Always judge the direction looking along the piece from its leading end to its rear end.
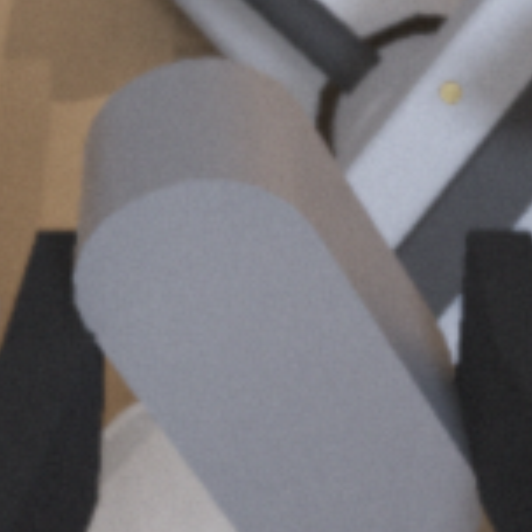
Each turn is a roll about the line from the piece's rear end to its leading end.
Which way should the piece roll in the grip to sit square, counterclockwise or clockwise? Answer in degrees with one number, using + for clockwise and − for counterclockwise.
-29.4
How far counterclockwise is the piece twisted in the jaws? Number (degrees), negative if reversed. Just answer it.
-29.4
